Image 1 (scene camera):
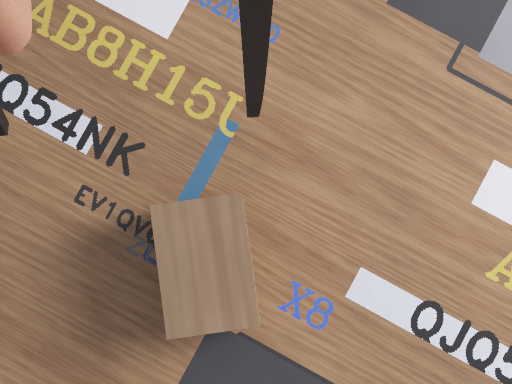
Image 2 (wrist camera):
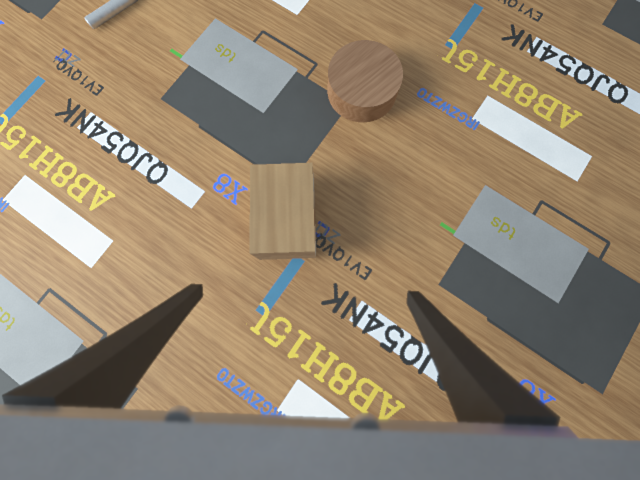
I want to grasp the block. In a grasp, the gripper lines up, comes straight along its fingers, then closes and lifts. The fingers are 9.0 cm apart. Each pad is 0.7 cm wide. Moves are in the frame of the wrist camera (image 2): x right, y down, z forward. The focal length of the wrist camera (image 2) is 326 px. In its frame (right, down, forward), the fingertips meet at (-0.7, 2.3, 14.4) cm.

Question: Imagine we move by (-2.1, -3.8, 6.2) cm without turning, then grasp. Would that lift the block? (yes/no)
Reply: no
